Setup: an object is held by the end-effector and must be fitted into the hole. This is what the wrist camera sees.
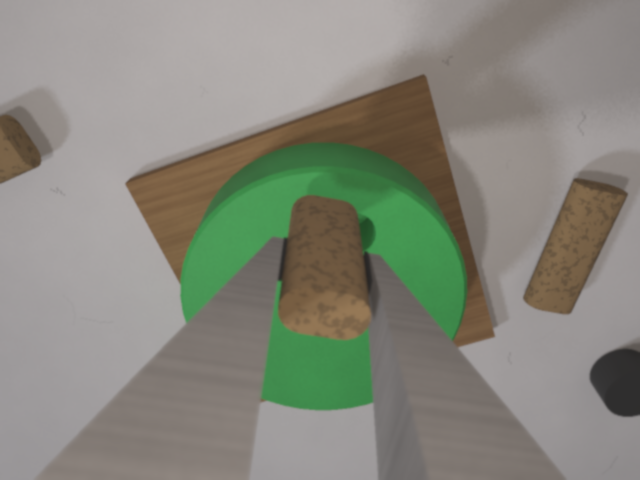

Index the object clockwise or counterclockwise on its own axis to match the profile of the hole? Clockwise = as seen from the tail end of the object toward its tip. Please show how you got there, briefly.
Across its tip, its midline runs from (291,209) to (357,221)
Matched to the hole, that would run from (293,225) to (356,205)
So it's rolled about 30° clockwise
Answer: Counterclockwise

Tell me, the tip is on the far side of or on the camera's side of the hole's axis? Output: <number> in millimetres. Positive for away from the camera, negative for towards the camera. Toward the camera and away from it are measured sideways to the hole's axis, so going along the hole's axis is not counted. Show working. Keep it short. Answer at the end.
Tip at (324,215), hole at (341,238)
Gap along the axis ≈ 9.8 mm
Pushed straight in, it lands at (324,202)
Its miss has a component of 36.4 px towards the camera
Scale that way ≈ 2.95 px/mm
Offset = 36.4 / 2.95 = 12.3 mm
Answer: -12.3

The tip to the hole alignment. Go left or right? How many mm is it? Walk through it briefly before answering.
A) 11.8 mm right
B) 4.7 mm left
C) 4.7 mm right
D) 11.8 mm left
Tip at (324,215), hole at (341,238)
Gap along the axis ≈ 9.8 mm
Pushed straight in, it lands at (324,202)
Its miss has a component of 15.4 px left
Scale that way ≈ 3.25 px/mm
Offset = 15.4 / 3.25 = 4.7 mm
Answer: C
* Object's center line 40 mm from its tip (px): (324,288)
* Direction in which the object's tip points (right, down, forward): [0.00, -0.44, 0.90]
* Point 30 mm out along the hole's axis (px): (345,288)
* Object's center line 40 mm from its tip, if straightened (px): (325,289)
